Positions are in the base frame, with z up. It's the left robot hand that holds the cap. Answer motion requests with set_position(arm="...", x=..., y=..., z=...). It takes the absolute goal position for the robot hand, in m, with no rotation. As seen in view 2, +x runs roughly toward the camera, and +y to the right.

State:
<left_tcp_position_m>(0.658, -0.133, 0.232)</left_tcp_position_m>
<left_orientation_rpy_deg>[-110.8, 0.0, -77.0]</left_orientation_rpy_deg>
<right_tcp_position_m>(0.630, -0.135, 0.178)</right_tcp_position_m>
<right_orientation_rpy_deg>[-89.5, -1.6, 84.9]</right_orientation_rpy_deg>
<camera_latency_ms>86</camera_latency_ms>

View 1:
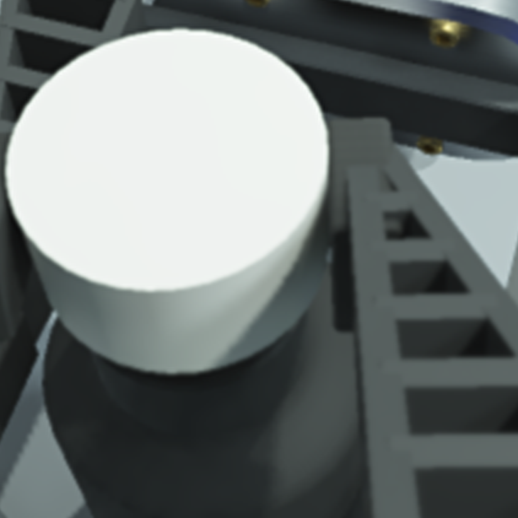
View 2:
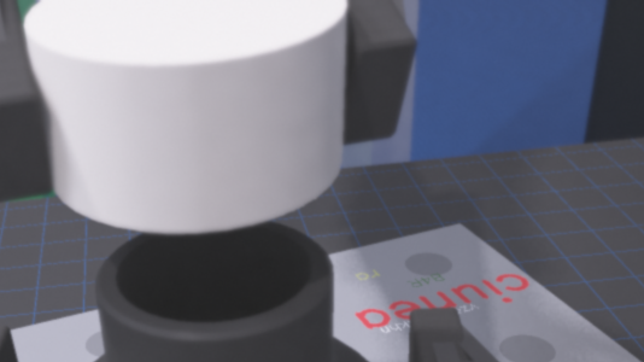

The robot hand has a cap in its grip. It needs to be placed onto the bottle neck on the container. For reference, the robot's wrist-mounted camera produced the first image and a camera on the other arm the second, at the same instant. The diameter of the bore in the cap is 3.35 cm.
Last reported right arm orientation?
[-89.5, -1.6, 84.9]

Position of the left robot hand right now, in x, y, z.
(0.658, -0.133, 0.232)
